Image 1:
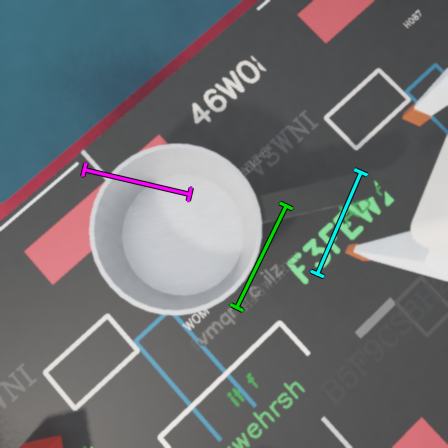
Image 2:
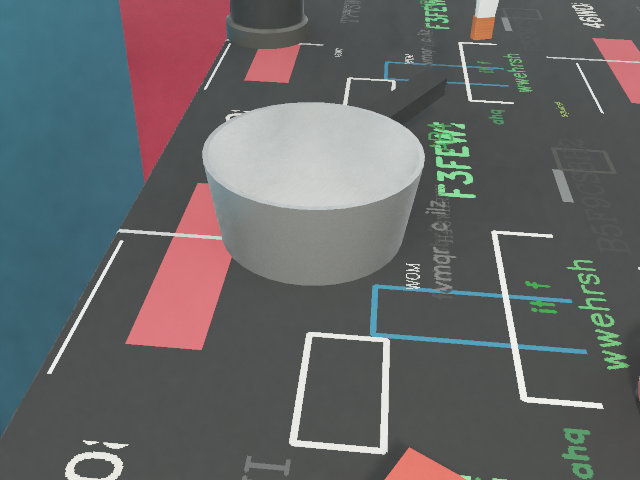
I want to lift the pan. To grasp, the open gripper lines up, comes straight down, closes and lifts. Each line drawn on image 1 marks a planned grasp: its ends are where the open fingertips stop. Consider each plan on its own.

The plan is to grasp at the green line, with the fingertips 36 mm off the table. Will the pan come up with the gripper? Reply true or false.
false

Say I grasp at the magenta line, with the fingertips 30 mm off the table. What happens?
It swings in the fingers, since they grip too far from its center of mass.
